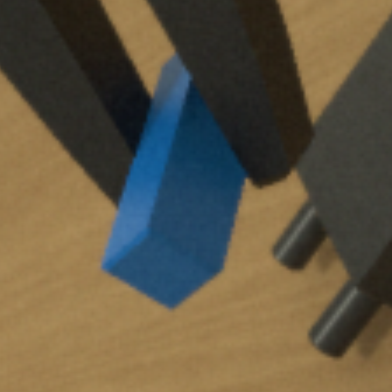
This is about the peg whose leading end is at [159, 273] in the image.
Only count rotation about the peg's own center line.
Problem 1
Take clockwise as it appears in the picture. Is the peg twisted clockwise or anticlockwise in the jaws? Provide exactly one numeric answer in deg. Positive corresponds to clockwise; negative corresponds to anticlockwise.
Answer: -20.1
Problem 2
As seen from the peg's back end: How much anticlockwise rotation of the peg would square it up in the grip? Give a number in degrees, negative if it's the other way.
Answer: 20.1
